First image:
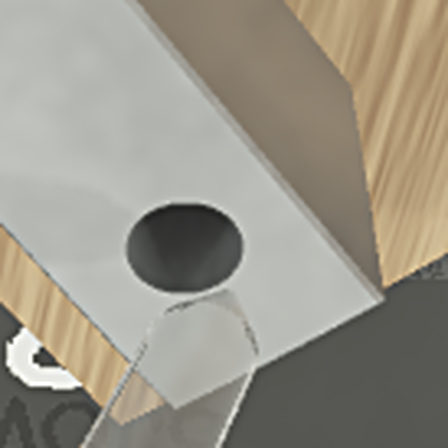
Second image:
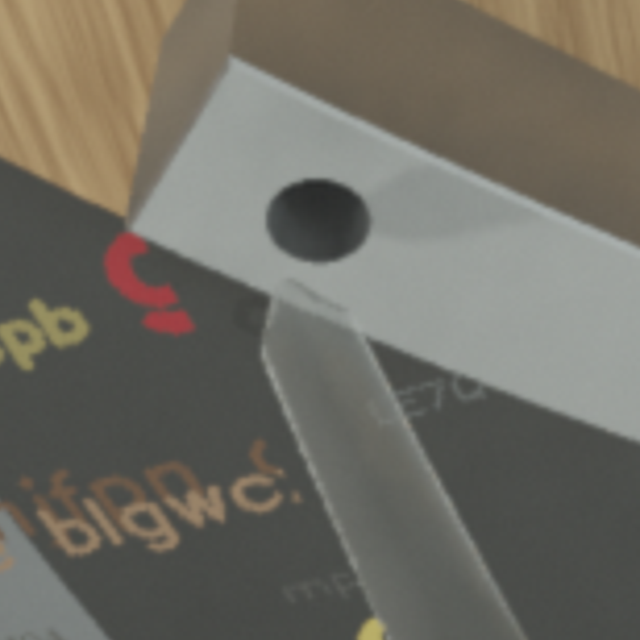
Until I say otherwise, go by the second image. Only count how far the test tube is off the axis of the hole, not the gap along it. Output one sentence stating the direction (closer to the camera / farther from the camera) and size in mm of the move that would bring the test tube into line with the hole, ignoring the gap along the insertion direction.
Move it 1.9 mm closer to the camera.

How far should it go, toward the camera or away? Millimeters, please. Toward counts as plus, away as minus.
+1.9 mm

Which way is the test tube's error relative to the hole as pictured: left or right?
Left

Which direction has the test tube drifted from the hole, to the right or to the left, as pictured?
It has drifted to the left.

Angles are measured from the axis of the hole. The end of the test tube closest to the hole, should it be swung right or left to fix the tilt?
It should be swung right.

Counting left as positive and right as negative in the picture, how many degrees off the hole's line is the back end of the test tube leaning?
-17°
